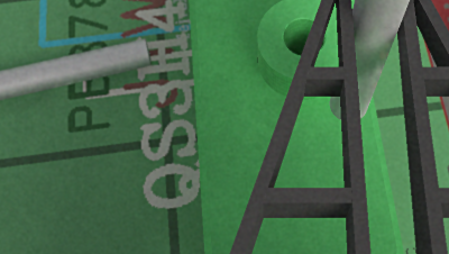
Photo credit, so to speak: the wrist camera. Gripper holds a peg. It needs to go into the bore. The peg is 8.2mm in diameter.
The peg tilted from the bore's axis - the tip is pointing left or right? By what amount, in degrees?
0.9° left

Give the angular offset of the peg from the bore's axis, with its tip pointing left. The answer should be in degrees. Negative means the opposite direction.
0.9

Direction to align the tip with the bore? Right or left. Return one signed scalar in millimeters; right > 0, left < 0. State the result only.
-12.6

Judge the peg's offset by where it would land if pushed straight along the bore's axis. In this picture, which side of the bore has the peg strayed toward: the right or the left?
It has strayed toward the right.

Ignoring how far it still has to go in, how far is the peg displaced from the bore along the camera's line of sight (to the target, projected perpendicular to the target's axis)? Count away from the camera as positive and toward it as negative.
-18.7 mm

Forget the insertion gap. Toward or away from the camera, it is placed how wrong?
Too much toward the camera

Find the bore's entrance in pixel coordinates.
[304, 36]

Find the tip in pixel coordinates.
[348, 104]

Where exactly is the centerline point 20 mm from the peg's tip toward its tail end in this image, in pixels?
[360, 65]

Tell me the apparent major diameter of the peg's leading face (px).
38

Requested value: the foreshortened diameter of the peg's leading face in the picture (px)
35

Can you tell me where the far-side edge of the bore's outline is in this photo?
[307, 18]

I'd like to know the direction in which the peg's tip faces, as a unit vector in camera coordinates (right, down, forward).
[-0.02, 0.49, 0.87]

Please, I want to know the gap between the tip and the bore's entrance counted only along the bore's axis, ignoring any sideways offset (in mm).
8.6

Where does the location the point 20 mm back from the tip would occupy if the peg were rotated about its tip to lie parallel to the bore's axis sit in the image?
[359, 65]

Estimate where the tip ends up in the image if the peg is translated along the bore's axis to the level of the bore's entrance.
[344, 118]

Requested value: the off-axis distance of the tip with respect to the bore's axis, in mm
22.5

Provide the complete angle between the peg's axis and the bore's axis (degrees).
0.9
